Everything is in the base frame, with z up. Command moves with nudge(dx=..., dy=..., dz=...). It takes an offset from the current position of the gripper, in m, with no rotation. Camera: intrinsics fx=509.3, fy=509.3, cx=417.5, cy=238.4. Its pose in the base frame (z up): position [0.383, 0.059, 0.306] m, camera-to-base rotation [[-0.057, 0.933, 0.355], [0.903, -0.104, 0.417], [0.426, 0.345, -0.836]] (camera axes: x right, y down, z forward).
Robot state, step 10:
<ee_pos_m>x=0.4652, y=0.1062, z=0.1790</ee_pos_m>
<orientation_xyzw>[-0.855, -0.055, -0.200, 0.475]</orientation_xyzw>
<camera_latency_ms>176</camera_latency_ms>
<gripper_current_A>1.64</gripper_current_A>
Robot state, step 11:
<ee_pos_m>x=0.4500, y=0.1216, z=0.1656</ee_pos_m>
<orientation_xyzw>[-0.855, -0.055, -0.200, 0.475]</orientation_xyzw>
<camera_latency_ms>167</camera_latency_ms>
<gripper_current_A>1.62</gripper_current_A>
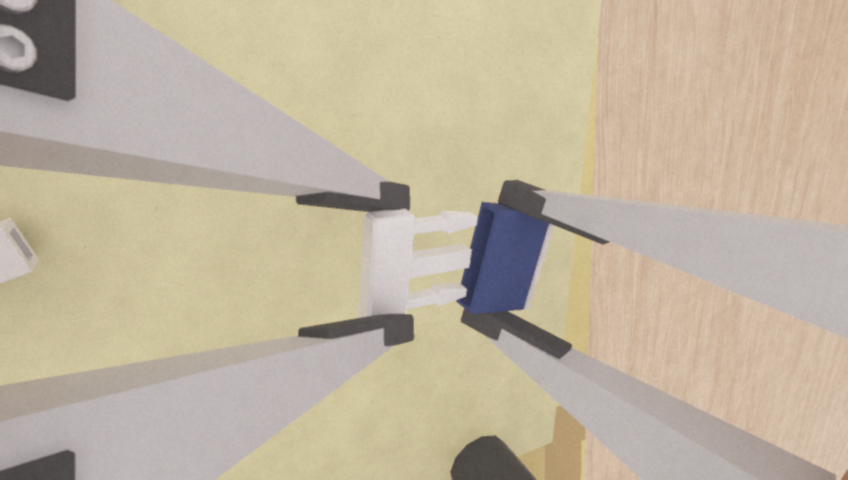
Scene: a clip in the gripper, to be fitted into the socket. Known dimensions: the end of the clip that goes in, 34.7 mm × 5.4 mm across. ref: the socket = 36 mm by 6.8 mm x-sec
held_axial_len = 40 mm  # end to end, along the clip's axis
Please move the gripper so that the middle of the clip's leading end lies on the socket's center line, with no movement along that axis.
nudge(dx=0.0001, dy=0.0002, dz=0.0024)

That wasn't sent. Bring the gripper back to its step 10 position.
nudge(dx=0.0152, dy=-0.0154, dz=0.0134)
